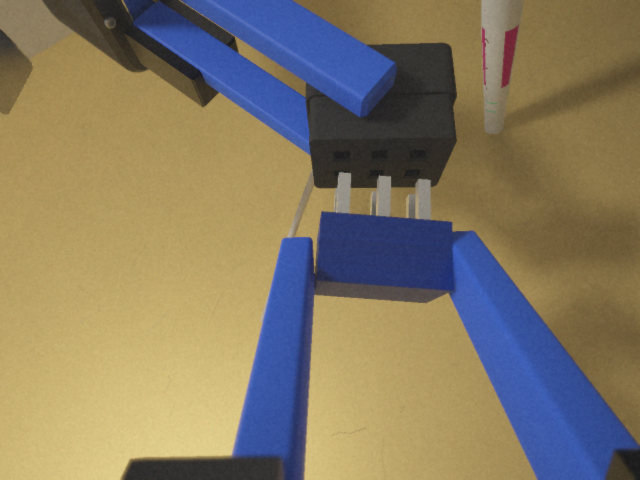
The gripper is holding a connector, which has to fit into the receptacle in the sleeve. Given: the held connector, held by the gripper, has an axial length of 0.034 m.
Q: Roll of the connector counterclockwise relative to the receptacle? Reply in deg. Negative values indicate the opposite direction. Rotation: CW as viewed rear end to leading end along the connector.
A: -5.7
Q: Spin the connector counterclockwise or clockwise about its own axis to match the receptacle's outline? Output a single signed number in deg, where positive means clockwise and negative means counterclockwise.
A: -5.7
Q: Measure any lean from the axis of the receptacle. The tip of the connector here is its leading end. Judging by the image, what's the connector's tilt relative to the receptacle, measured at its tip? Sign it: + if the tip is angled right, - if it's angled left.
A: 3.6°
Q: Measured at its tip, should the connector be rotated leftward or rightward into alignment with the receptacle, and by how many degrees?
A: Leftward, 3.6°
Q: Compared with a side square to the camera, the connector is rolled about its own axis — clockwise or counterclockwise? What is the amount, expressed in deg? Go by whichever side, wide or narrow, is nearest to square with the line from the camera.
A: 9.9 deg clockwise
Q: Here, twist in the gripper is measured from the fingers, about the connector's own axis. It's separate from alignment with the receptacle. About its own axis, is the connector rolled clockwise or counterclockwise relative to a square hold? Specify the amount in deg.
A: 5.5 deg clockwise
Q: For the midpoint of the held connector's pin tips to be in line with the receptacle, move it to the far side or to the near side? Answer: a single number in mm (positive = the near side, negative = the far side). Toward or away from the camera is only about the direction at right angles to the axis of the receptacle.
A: -2
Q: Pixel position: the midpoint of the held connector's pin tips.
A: (380, 186)
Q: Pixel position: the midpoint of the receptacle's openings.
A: (378, 165)
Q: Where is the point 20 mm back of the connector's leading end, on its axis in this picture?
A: (378, 247)
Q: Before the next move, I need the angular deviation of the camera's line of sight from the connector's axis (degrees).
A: 66.3
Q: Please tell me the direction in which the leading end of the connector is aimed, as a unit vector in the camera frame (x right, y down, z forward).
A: [0.07, -0.96, 0.28]
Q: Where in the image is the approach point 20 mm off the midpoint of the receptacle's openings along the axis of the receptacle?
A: (380, 221)
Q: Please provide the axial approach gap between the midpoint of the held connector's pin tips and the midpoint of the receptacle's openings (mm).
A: 9
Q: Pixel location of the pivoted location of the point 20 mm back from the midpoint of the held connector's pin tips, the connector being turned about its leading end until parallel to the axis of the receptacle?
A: (382, 246)
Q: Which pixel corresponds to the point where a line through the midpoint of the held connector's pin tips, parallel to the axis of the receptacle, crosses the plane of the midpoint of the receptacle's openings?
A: (379, 162)
